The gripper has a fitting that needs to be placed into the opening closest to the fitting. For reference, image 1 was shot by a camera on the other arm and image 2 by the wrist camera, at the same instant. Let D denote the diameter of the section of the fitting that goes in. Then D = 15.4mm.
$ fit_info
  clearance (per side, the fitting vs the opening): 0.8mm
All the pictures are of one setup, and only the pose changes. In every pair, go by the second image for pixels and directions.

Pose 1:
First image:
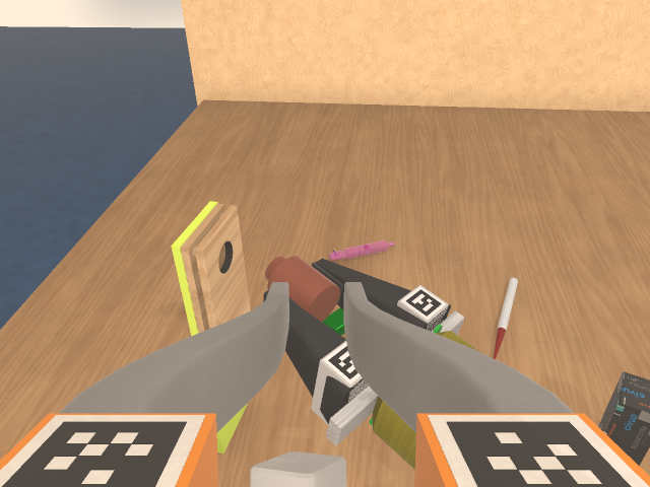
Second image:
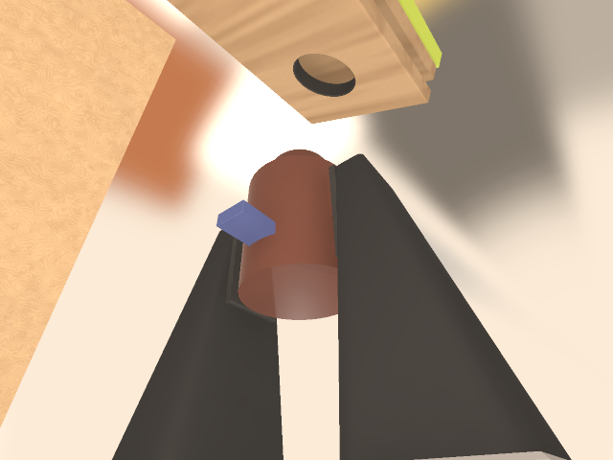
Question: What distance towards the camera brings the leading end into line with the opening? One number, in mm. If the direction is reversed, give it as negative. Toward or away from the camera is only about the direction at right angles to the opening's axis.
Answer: -1.7

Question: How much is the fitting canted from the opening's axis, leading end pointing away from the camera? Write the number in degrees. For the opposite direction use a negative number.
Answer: 28

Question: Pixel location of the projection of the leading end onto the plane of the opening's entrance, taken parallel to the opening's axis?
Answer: [328, 74]

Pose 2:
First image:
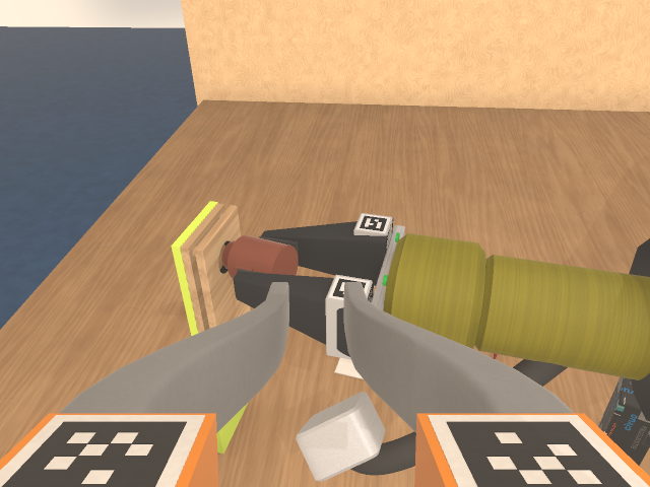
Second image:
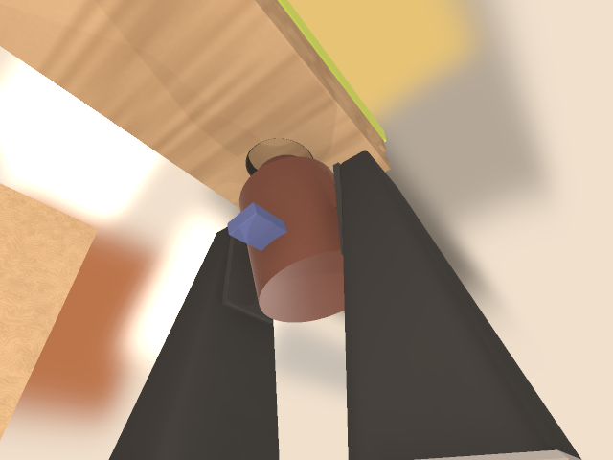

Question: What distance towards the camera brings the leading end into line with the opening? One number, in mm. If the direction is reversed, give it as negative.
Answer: 1.6

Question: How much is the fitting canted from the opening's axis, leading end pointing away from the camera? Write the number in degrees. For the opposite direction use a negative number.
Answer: 6

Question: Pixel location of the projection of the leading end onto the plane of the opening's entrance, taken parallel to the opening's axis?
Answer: [283, 170]
